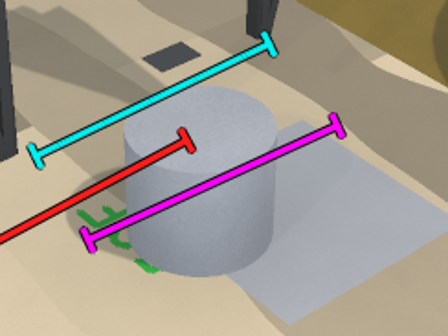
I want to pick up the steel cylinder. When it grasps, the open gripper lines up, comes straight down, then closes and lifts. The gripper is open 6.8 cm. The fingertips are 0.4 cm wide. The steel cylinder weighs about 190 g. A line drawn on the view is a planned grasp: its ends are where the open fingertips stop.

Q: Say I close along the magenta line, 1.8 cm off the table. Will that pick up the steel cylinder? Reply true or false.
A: true
